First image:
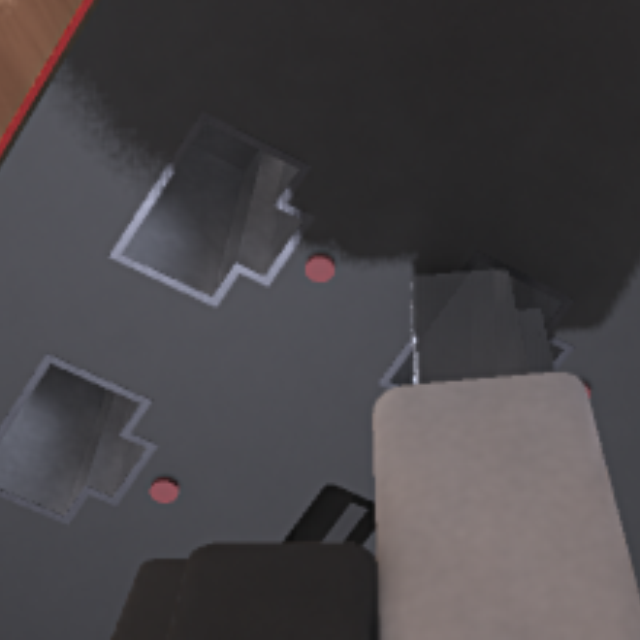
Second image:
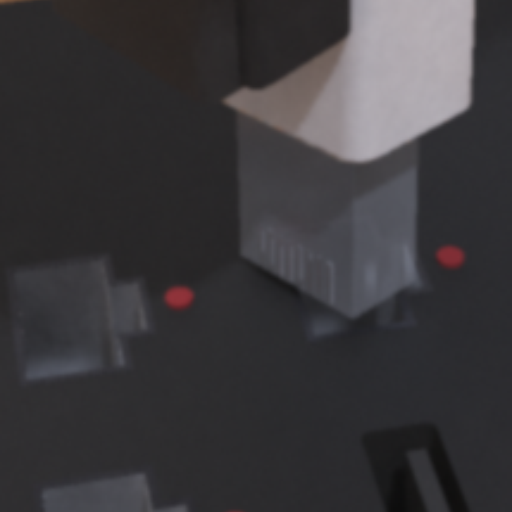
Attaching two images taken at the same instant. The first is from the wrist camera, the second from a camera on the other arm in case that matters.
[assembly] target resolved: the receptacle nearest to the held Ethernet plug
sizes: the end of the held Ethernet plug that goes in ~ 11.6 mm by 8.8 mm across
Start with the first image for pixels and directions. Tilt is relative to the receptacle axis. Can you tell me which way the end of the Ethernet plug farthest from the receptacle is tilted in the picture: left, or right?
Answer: Right

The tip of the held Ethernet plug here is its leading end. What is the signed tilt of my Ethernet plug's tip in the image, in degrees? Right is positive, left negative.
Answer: -5°

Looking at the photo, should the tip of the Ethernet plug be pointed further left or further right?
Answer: It should be pointed further right.

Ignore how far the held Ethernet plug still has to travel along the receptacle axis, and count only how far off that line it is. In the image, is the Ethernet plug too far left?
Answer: Yes

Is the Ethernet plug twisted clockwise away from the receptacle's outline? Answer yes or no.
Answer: No

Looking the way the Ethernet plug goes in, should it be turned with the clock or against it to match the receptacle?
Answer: With it

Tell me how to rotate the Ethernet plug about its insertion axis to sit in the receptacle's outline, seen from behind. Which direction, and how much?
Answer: Clockwise, 33 degrees

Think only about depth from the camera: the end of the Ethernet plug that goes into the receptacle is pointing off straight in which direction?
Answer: Away from the camera

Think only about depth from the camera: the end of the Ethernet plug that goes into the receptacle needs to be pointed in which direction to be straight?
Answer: Toward the camera

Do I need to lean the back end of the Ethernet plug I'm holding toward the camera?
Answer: No.
